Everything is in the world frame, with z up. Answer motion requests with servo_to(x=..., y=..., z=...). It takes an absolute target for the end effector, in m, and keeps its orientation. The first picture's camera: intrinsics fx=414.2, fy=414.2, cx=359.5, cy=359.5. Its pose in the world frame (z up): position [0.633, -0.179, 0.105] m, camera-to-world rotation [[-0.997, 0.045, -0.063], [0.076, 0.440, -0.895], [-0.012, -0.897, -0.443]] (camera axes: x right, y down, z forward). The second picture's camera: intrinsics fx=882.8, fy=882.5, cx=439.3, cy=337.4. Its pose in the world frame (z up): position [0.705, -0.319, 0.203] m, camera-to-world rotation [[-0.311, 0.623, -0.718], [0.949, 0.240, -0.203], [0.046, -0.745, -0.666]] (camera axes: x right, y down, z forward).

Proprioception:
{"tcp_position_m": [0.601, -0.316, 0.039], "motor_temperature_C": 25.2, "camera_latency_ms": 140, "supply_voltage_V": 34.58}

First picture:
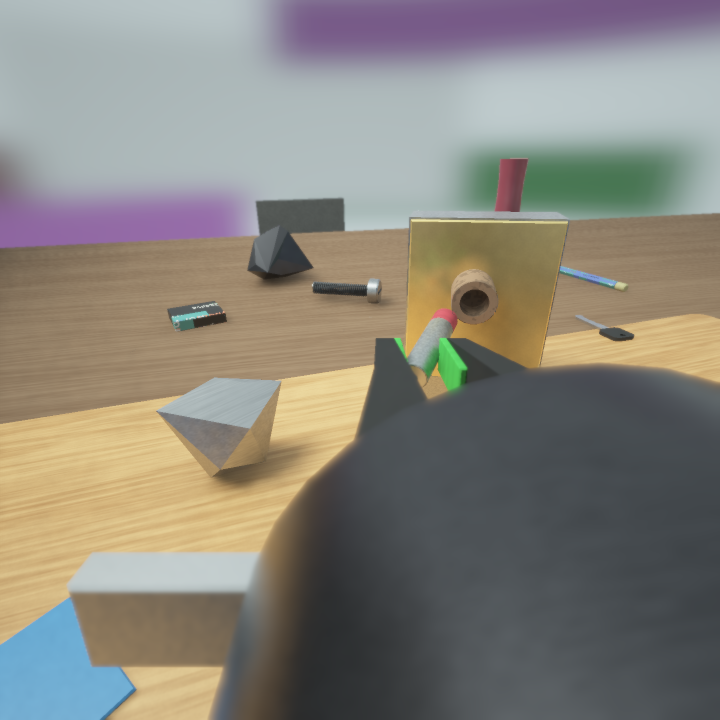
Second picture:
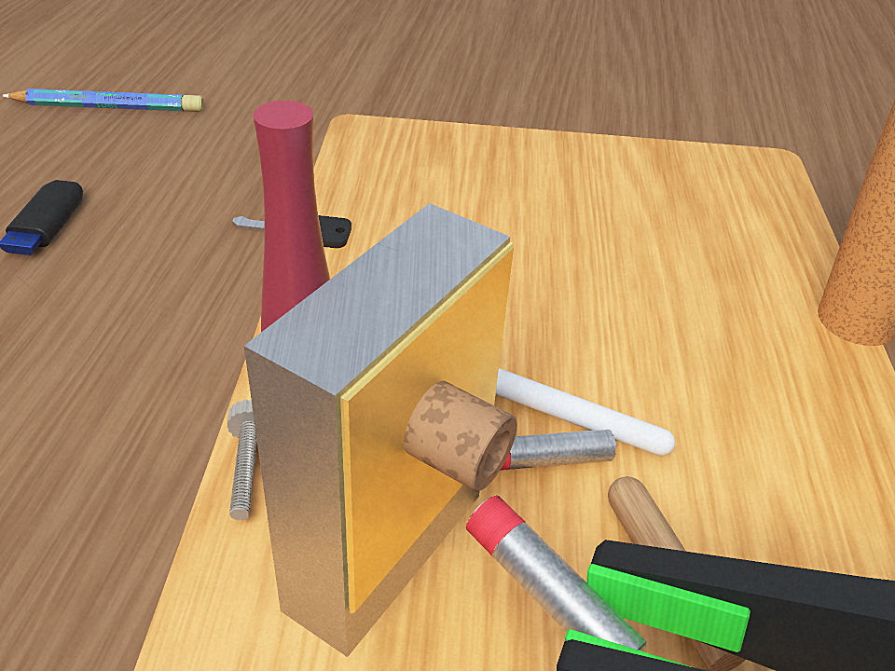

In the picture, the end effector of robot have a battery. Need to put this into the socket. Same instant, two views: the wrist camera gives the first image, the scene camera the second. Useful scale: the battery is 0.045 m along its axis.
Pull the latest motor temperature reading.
25.2 C

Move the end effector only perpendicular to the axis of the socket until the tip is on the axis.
servo_to(x=0.590, y=-0.313, z=0.045)
